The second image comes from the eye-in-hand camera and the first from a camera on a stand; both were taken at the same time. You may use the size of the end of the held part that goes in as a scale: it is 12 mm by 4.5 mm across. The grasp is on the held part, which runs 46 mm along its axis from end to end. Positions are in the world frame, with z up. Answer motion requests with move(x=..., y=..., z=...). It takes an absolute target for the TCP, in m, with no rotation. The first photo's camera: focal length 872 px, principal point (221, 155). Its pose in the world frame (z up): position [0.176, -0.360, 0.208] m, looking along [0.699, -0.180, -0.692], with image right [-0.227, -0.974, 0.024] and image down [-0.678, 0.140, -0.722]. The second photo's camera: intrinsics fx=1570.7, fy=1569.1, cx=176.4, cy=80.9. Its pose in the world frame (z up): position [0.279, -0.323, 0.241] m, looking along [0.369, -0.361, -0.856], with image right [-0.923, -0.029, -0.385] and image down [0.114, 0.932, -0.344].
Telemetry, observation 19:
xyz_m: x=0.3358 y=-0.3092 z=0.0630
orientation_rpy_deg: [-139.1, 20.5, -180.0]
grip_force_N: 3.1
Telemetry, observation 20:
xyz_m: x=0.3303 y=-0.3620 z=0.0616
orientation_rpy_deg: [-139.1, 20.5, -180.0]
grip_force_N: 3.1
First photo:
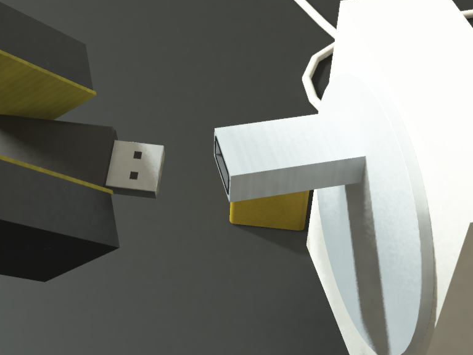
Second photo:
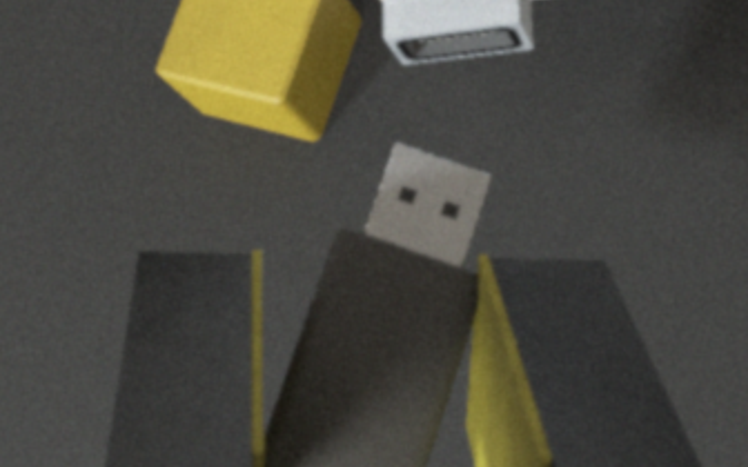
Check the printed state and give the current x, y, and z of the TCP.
x=0.3303 y=-0.3620 z=0.0616
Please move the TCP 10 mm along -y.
move(x=0.3303, y=-0.3720, z=0.0616)
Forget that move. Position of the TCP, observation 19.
x=0.3358 y=-0.3092 z=0.0630
